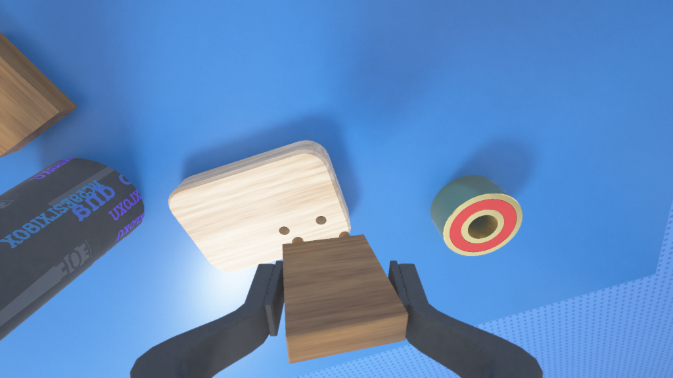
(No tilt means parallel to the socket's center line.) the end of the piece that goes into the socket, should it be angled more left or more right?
right
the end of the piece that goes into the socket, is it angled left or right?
left
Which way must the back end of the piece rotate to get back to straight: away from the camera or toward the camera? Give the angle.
Away from the camera, 8°
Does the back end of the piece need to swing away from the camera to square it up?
Yes
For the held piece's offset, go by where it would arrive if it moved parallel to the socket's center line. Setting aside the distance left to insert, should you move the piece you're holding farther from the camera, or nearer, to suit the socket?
Farther
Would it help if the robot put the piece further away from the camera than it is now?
Yes
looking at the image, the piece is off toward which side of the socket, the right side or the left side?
the right side
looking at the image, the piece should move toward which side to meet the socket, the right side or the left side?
the left side
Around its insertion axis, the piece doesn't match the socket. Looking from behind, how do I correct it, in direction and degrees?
Counter-clockwise by 18°
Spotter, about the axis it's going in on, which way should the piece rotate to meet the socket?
Counterclockwise
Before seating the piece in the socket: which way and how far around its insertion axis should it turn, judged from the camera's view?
counterclockwise 18°
